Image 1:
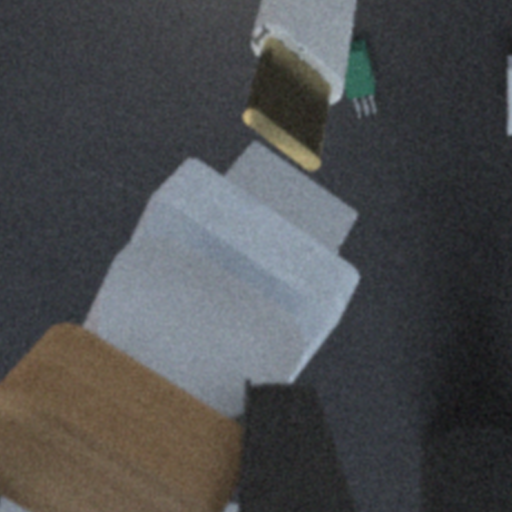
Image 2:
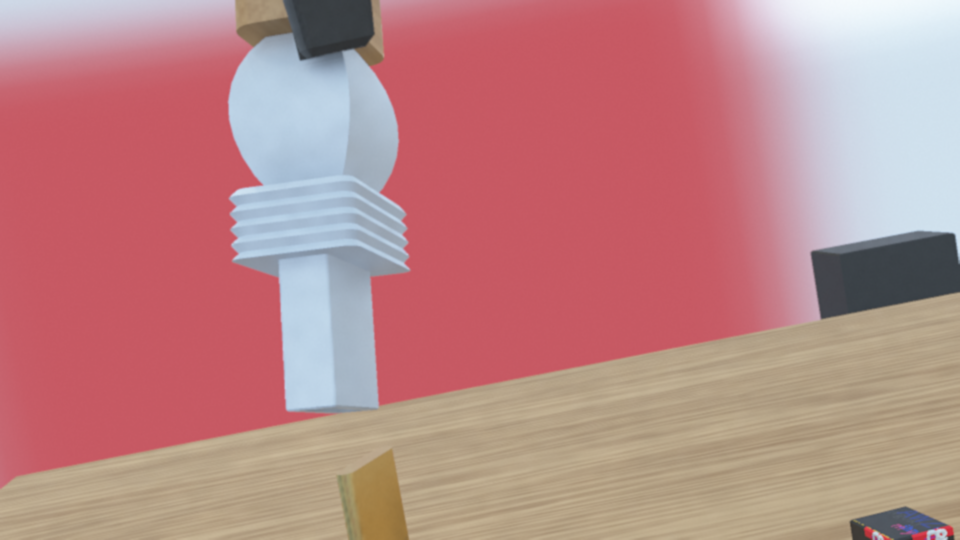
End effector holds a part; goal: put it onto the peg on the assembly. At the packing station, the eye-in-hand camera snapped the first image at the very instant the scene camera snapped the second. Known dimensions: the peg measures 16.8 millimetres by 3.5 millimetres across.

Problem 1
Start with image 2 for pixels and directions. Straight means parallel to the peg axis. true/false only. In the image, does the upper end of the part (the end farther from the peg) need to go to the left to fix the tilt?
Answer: true
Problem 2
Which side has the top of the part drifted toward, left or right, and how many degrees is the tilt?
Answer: Right, 7.3°
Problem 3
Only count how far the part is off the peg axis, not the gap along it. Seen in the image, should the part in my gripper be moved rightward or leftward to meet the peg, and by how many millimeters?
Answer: Rightward, 3.4 mm
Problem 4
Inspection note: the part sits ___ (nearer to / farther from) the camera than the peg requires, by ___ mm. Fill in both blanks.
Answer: Nearer to, 4.1 mm
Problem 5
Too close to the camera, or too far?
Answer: Too close.
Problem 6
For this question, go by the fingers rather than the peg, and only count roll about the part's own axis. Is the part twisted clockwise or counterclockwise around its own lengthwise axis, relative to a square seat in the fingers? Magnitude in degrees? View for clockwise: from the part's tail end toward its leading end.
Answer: 31.5° clockwise
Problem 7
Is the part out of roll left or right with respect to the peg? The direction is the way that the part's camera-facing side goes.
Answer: Right
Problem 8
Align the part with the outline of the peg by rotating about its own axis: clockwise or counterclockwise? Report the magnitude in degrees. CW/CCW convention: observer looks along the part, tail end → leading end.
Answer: 11.5° clockwise
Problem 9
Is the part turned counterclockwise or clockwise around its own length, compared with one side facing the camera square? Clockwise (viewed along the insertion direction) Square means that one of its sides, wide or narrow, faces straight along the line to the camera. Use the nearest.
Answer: Clockwise
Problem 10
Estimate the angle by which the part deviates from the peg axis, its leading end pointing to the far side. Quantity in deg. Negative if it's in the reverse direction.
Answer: -13.0
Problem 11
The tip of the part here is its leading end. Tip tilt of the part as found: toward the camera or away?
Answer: As found, the tip is tilted 13.0° toward the camera.
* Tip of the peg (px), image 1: (282, 140)
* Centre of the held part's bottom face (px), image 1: (296, 194)
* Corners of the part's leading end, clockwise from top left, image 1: (254, 138), (359, 212), (335, 246), (234, 175)
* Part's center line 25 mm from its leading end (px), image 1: (247, 264)
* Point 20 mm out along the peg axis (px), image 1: (268, 208)
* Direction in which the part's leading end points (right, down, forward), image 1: [0.25, -0.64, 0.73]
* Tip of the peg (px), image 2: (364, 460)
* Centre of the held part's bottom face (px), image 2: (334, 410)
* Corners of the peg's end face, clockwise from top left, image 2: (332, 475), (378, 447), (395, 446), (350, 474)
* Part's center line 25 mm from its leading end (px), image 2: (326, 264)
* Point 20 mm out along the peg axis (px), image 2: (343, 347)
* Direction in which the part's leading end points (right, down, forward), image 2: [0.08, 0.98, -0.16]
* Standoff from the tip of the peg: 10.3 mm
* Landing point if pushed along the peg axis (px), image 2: (346, 469)
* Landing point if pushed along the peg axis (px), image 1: (302, 160)
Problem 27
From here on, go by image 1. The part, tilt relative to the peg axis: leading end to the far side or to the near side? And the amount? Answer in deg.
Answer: 6.7° to the far side
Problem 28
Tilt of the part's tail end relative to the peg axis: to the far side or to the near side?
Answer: Near side
